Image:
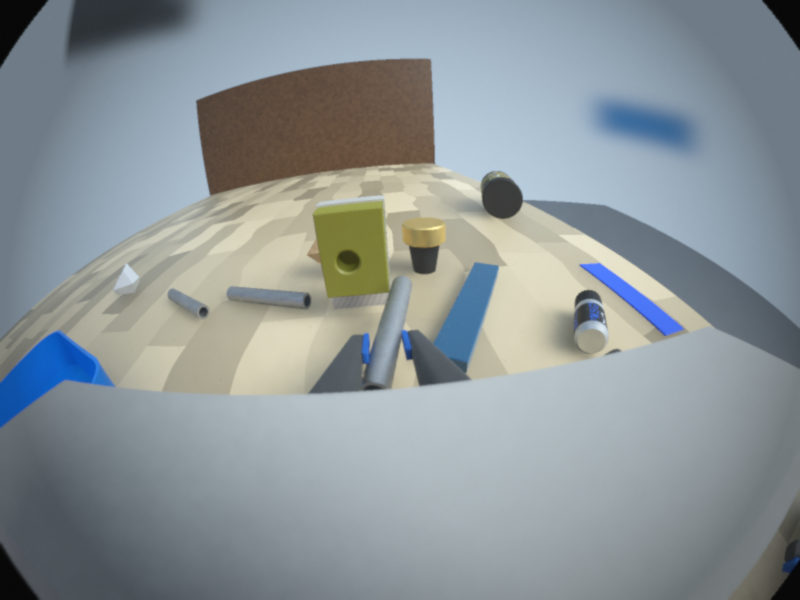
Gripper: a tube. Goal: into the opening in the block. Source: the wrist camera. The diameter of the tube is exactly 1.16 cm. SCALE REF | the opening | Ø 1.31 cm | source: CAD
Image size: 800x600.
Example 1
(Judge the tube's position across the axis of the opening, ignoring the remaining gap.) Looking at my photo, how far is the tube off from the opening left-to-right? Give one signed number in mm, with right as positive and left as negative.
+31 mm

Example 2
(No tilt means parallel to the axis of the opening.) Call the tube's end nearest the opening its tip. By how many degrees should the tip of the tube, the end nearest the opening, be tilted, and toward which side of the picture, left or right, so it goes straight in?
12° to the left

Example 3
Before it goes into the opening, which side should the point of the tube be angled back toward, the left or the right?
It should be angled back toward the left.

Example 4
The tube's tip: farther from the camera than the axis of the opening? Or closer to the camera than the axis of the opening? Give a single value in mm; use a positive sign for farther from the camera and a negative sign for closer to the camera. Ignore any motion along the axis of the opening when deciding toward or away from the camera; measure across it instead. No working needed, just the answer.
12

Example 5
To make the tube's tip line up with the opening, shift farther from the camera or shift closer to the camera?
closer

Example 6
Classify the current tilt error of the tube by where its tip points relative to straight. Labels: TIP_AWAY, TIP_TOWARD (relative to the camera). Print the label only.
TIP_TOWARD

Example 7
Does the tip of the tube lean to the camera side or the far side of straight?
It leans to the camera side, by 3°.

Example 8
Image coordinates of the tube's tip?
(402, 284)

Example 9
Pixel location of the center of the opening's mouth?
(347, 262)

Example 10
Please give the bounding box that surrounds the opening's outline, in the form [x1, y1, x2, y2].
[335, 251, 359, 273]

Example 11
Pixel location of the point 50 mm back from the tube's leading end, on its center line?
(387, 343)

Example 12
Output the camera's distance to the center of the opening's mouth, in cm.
16.3 cm

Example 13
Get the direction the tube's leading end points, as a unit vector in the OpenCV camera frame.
[0.12, -0.56, 0.82]

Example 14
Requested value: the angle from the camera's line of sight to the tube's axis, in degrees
31°

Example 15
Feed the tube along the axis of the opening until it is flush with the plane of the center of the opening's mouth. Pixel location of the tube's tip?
(401, 282)

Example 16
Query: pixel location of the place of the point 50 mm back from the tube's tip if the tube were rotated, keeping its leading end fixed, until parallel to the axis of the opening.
(410, 339)
